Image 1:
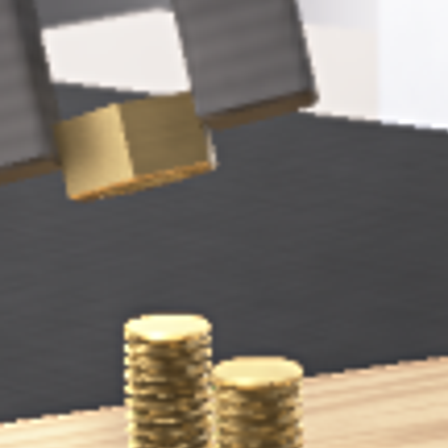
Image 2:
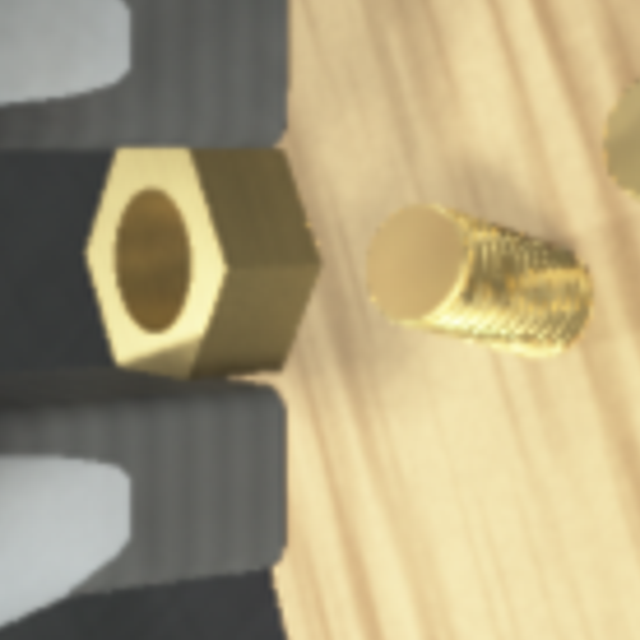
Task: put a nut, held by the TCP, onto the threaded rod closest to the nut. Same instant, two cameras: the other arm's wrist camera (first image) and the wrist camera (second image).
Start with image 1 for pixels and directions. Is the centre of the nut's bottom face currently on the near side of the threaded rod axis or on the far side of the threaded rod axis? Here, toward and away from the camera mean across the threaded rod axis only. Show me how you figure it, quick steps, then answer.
Image 1: leading end at x=144, y=184, threaded rod at x=167, y=324
Image 2: leading end at x=249, y=257, threaded rod at x=413, y=263
Let g be the gap along the axis, d the offset away from image 1's camera, and s the offset to the right in image 1
s ≈ -1.7 mm
In image 1 it looks 12.5 mm out along the axis: 0.97 g + 0.24 d = 12.5
In image 2 it looks 9.2 mm out along the axis: 0.6 g + 0.78 d + 0.19 s = 9.2
Solving: g = 12.2 mm, d = 2.8 mm
Final answer: Far side

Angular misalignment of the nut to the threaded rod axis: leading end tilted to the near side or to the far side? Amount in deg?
Near side, 15°

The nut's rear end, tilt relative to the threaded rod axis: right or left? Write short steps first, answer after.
Leading end at x=144, y=184
10 mm back along its center line: x=119, y=74
If it were straight, that would be at x=141, y=72
The difference has a component of 22.4 px left
At about 11.33 px/mm, that's 22.4 / 11.33 = 2.0 mm
Its rear end leans asin(2.0 / 10) = 12° that way, so its leading end points right
Final answer: Left

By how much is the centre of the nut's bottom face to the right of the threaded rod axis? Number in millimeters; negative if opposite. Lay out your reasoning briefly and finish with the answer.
Leading end at x=144, y=184, threaded rod at x=167, y=324
Gap along the axis ≈ 12.2 mm
Pushed straight on, it lands at x=148, y=317
Its miss has a component of 19.2 px left
Scale that way ≈ 11.14 px/mm
Offset = 19.2 / 11.14 = 1.7 mm
Final answer: -1.7
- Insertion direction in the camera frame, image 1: [0.05, 0.95, 0.32]
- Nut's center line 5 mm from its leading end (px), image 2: x=178, y=260
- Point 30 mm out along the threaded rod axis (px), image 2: x=74, y=163
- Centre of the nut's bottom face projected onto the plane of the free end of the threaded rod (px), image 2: x=373, y=290

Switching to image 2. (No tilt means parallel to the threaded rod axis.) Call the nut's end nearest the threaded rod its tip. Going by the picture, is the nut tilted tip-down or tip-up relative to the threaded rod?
tip-up

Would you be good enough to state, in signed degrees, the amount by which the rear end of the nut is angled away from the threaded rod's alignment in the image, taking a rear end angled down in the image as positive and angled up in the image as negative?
+14°
